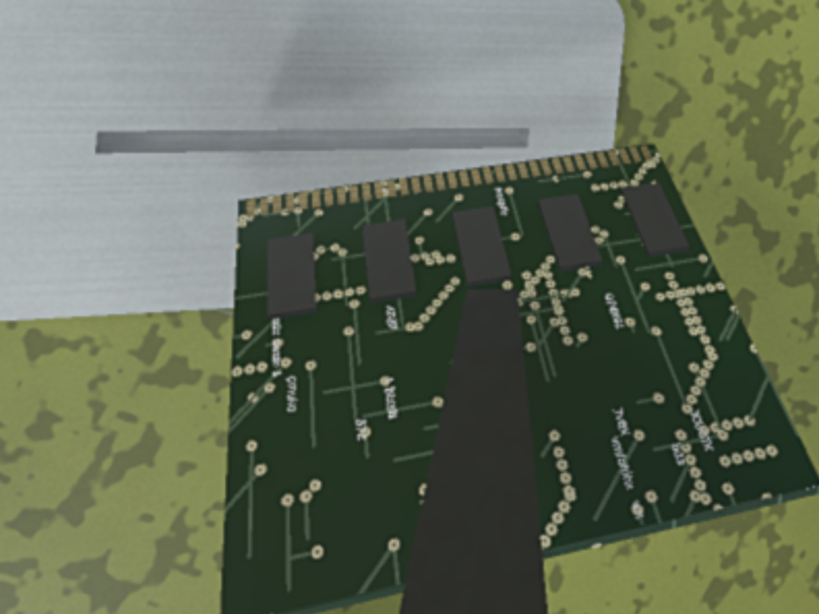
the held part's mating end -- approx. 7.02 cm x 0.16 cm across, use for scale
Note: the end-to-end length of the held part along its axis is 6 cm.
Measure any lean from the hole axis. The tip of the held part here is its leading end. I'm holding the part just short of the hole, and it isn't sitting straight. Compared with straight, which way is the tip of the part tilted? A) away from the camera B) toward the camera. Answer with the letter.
B
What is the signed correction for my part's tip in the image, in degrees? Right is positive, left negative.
-7.7°
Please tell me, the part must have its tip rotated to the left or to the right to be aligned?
To the left.
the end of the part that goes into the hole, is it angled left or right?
right
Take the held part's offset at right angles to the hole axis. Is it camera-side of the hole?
No.
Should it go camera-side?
Yes.
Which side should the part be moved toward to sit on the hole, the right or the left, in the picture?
left
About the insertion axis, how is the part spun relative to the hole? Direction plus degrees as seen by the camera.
CCW 8.1°
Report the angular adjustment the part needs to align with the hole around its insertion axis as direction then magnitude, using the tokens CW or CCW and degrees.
CW 8.1
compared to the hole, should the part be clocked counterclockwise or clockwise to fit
clockwise
